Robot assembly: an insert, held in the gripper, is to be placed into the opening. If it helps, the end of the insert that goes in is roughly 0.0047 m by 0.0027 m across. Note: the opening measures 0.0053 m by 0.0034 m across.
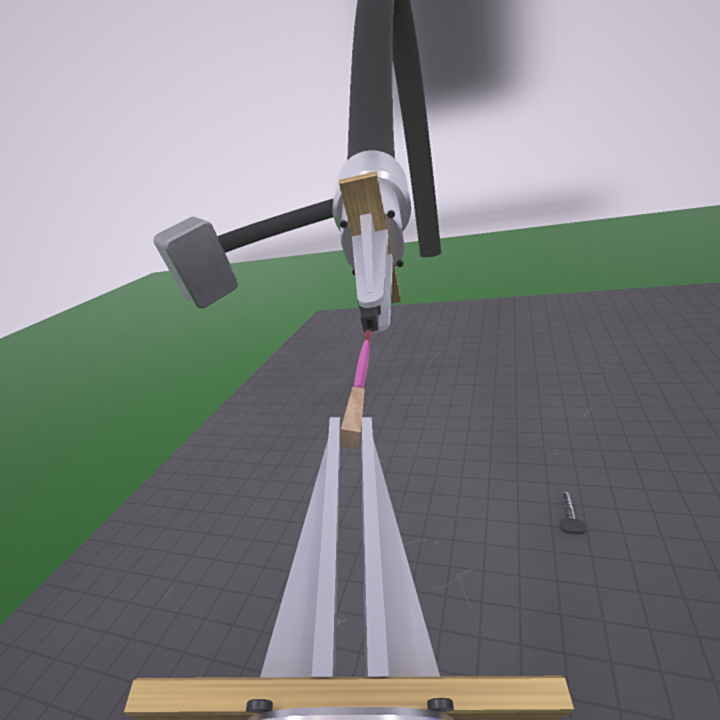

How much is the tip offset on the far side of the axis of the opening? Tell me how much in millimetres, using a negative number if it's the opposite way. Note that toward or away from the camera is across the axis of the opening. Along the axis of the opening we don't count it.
-6.2

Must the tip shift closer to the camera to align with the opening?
No

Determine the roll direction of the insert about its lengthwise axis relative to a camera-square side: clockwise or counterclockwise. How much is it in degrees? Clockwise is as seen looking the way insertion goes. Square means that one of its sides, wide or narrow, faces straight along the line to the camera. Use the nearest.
Unclear from this view: probably between 4° clockwise and 27° counterclockwise. A closer look or another angle would help.

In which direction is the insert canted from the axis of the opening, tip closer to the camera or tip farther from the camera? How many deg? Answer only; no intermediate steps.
9° farther

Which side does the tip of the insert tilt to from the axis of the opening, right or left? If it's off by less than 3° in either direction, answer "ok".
Right

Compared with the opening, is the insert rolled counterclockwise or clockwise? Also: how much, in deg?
Unclear from this view: probably between 40° clockwise and 9° clockwise. A closer look or another angle would help.

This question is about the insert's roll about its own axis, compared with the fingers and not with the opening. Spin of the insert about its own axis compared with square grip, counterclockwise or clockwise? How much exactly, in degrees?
Unclear from this view: somewhere between 18° clockwise and 13° counterclockwise. A closer look or another angle would help.
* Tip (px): (368, 334)
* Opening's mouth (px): (369, 324)
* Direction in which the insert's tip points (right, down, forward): [0.11, -0.54, 0.84]

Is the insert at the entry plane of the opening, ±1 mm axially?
No
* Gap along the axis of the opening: 16.3 mm
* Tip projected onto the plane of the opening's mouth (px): (368, 313)
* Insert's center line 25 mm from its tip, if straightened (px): (368, 371)
